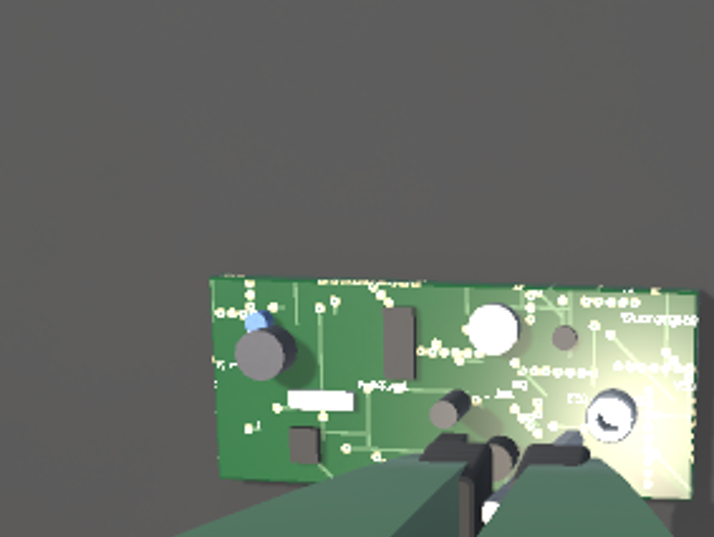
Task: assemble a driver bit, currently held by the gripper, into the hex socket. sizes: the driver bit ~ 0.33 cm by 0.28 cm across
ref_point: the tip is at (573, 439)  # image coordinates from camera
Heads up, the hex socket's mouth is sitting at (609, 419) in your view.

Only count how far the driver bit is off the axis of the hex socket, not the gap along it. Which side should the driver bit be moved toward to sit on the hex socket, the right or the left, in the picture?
right
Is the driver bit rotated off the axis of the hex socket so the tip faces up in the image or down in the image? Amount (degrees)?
down, 1°
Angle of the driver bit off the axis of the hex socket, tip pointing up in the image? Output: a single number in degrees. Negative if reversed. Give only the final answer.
-1
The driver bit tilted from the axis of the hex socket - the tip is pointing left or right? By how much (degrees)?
right, 5°
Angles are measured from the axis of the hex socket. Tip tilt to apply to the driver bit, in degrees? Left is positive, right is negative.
+5°
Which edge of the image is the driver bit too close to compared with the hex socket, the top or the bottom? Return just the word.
bottom
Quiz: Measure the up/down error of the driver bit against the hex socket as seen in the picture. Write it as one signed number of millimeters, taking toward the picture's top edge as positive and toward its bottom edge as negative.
-2.0 mm
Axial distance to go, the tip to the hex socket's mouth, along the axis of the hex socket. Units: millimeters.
Unclear from nearly end-on: roughly 1 to 21 mm. A look from the side would help.
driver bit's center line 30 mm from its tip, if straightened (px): (535, 497)
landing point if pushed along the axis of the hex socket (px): (577, 432)
